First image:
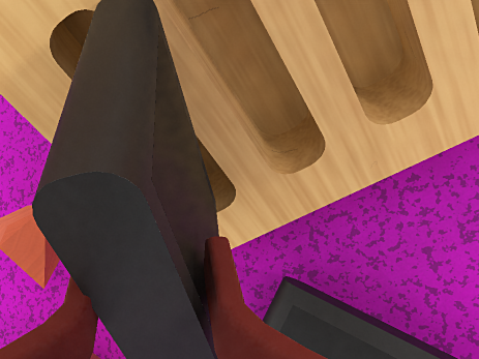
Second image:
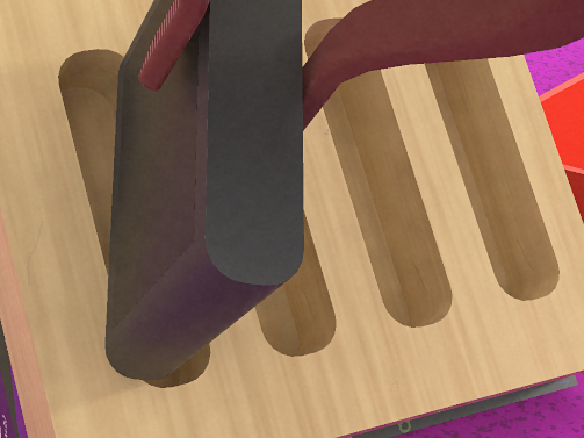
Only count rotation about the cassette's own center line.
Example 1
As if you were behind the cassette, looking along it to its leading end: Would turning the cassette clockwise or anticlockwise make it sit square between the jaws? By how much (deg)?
18 deg clockwise

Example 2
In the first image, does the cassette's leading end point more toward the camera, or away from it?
away

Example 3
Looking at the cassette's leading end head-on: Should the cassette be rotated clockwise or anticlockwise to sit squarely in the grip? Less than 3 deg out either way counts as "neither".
anticlockwise

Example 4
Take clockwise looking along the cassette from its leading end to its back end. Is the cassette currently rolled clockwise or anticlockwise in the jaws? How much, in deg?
18 deg clockwise

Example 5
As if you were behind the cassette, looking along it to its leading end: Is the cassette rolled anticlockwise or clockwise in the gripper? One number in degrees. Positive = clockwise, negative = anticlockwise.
-18
